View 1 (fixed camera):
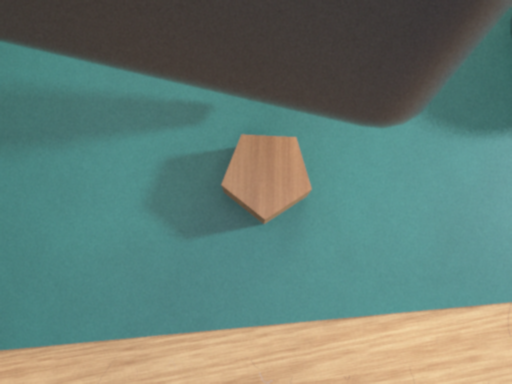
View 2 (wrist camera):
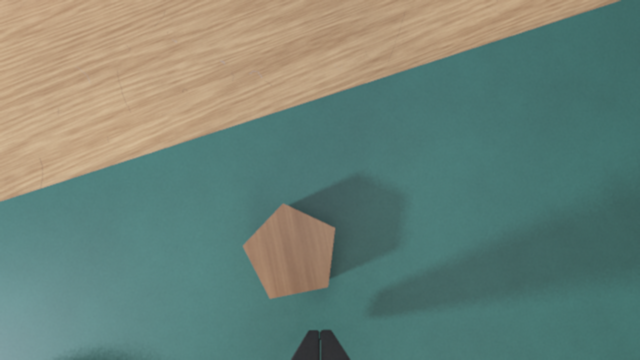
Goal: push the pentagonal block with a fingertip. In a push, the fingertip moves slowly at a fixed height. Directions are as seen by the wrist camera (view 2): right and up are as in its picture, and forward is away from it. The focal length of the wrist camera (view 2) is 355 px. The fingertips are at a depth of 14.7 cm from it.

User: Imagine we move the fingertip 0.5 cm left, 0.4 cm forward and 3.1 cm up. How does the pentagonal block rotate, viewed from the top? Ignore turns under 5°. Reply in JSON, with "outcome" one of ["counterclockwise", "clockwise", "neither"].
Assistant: {"outcome": "counterclockwise"}

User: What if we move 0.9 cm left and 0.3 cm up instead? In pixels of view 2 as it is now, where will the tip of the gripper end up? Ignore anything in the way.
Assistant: (298, 332)

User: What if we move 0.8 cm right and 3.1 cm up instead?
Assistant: (340, 265)
